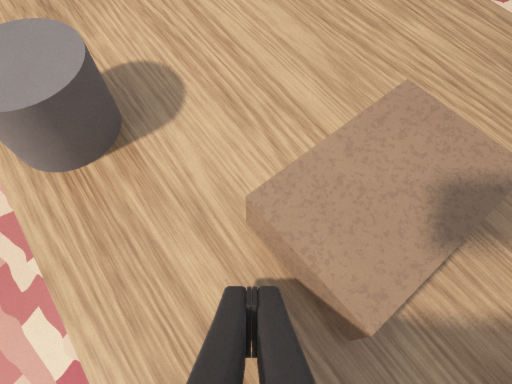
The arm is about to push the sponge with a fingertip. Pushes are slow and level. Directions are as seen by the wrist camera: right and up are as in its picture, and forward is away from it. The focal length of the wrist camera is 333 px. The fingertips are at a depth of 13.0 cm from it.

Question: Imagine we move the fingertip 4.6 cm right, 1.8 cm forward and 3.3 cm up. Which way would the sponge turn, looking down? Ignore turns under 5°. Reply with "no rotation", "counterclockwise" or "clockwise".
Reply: no rotation

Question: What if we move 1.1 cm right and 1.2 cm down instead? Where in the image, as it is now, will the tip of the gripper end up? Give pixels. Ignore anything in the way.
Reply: (278, 342)
